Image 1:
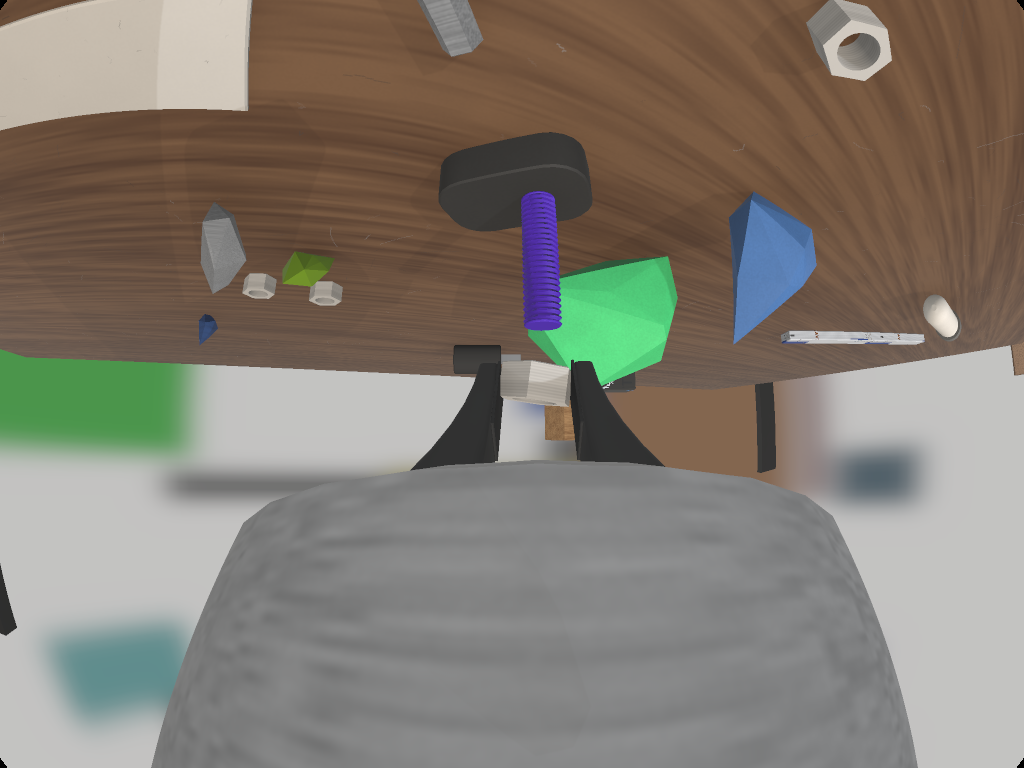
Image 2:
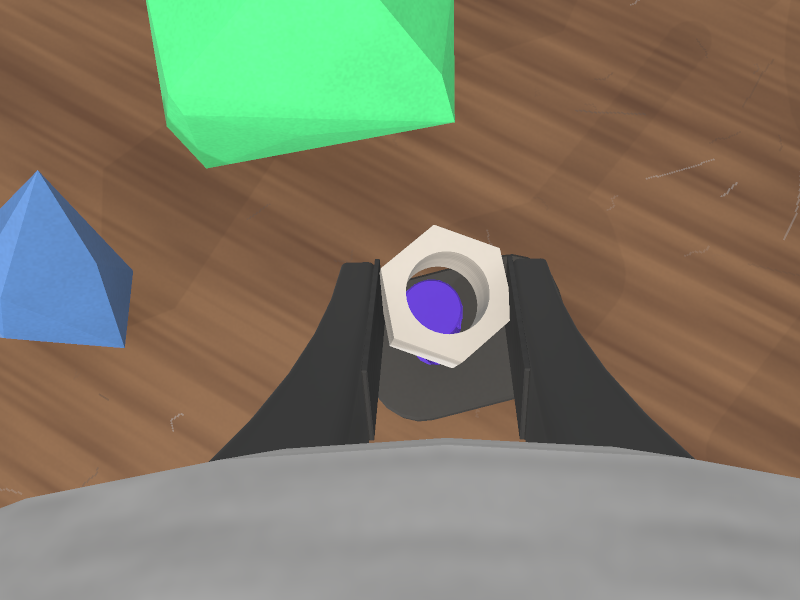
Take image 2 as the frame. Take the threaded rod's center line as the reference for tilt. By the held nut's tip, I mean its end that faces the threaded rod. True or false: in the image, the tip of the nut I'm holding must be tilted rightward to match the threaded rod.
True

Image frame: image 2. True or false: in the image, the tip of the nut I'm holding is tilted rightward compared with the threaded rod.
False

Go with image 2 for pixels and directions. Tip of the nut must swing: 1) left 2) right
2

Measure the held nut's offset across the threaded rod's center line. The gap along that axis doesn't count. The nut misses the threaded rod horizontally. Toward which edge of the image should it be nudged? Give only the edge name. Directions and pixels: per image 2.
left

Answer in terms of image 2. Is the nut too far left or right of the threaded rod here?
right

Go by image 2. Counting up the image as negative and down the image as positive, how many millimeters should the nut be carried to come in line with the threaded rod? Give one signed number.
-1.3 mm

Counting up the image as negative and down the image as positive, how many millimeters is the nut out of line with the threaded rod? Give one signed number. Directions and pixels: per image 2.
+1.3 mm
